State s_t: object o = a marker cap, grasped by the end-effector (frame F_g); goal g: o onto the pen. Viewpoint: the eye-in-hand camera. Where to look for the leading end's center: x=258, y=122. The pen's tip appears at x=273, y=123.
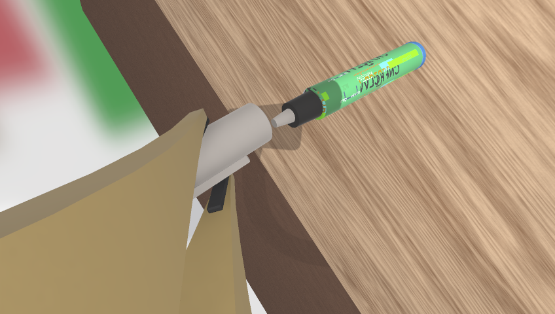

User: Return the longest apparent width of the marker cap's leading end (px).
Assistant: 43 px
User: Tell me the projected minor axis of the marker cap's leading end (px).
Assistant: 19 px
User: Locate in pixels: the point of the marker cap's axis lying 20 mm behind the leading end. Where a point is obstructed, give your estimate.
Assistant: x=210, y=150
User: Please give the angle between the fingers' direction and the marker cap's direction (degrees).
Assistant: 53°
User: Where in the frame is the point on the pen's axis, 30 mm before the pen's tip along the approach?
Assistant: x=195, y=161
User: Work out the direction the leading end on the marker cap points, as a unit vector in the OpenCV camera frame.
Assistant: [0.75, -0.51, 0.43]
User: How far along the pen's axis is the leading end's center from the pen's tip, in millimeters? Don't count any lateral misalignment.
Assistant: 2.9 mm
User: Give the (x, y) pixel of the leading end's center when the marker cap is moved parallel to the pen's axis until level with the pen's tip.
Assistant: x=265, y=119
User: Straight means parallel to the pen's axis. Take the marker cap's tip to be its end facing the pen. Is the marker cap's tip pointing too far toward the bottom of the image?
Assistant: No
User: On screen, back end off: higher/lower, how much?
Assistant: Lower, 5°
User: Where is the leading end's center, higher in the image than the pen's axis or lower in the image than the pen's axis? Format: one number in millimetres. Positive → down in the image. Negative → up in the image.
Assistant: -2.6
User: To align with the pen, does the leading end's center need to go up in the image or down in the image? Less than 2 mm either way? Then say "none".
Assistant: down
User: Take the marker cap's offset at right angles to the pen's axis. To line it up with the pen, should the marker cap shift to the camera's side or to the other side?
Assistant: the camera's side
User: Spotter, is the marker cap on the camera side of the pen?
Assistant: No
